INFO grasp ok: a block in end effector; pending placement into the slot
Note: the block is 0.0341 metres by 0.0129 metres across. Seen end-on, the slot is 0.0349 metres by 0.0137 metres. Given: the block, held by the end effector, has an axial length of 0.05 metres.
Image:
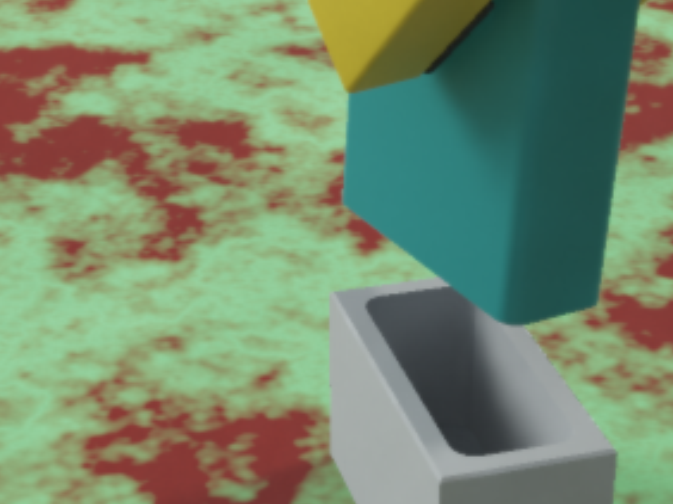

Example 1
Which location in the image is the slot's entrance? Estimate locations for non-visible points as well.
(464, 365)

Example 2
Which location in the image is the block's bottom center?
(465, 248)

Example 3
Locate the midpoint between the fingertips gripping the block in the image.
(468, 12)

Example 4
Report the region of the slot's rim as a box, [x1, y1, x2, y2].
[359, 283, 582, 460]

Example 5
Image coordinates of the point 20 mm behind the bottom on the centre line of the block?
(481, 75)

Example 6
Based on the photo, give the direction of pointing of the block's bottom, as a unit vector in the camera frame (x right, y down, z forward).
[-0.08, 0.84, 0.54]

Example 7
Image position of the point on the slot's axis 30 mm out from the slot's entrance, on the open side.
(474, 110)

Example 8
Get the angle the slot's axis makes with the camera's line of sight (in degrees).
59 degrees

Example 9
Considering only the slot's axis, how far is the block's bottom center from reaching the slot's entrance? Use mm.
10.9 mm

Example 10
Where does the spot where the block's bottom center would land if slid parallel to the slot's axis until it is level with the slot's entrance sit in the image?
(462, 334)

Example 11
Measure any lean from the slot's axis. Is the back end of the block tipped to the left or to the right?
right

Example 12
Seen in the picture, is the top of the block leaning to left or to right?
right

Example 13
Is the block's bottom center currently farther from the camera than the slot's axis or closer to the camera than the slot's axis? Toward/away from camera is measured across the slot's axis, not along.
Farther

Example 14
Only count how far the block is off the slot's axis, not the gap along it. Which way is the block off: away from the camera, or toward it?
away

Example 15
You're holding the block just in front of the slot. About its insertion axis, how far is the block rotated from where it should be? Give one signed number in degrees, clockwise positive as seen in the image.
-15°

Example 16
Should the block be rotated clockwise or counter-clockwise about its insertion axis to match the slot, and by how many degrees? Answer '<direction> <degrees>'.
clockwise 15
